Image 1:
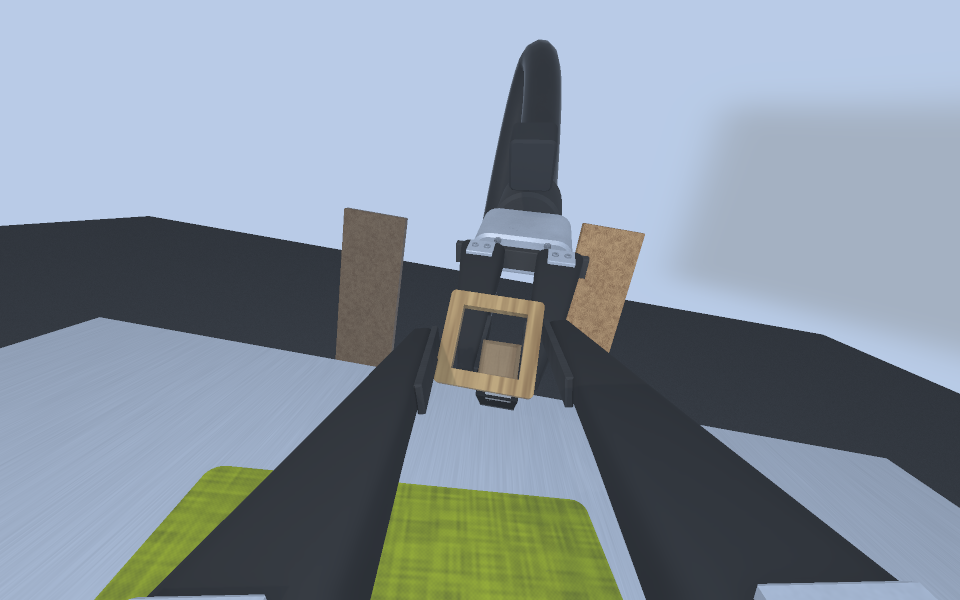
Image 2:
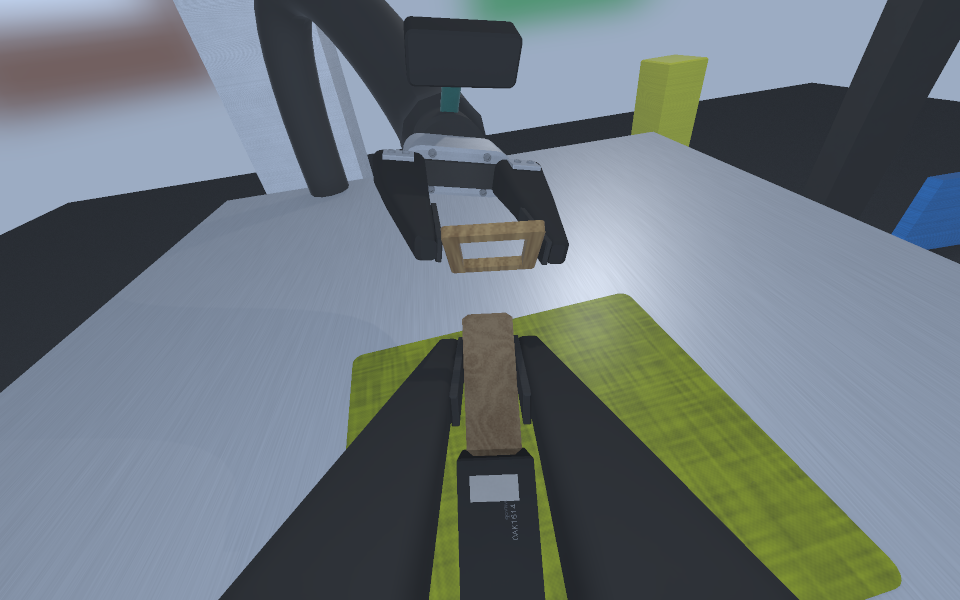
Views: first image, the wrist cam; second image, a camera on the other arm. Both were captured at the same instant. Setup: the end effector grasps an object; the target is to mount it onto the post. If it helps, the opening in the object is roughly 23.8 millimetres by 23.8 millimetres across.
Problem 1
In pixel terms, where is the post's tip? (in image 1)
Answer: [499, 360]
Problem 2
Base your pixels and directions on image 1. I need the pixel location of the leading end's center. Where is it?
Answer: [490, 343]
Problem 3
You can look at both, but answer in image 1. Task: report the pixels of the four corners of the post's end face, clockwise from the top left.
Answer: [487, 343], [516, 347], [512, 377], [482, 372]
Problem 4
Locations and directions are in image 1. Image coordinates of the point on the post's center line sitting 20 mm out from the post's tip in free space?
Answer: [499, 349]
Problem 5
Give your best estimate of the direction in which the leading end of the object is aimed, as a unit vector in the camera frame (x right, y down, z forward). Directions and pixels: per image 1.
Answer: [0.07, 0.35, 0.93]
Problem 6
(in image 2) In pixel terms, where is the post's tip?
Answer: [486, 317]
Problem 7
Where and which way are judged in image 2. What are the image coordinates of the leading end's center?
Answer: [492, 255]
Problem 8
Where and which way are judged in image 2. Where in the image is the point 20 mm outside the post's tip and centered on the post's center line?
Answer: [483, 265]
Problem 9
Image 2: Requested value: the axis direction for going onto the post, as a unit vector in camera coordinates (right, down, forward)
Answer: [0.04, 0.96, -0.27]
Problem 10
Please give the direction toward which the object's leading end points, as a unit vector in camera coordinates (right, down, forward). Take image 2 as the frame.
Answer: [0.04, 0.96, -0.27]
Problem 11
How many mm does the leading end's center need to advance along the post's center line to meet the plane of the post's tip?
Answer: 23.8 mm
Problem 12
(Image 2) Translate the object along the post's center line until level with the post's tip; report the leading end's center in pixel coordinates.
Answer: [496, 316]
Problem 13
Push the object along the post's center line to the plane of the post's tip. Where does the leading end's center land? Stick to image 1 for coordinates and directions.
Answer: [491, 357]
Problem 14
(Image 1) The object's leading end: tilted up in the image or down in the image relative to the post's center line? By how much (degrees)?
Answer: 0°
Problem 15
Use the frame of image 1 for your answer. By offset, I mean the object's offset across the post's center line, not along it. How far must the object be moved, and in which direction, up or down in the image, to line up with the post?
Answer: 1.3 mm down
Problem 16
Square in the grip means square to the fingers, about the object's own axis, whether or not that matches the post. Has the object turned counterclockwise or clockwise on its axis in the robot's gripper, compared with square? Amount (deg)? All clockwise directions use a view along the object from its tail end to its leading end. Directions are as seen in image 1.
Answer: clockwise, 13°
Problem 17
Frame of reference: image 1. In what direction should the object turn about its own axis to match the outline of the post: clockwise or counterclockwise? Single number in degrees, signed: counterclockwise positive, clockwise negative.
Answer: 1
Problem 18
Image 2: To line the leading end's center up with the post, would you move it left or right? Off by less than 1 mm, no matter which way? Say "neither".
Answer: left
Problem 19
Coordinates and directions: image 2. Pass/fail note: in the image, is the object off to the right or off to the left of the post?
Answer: Off to the right
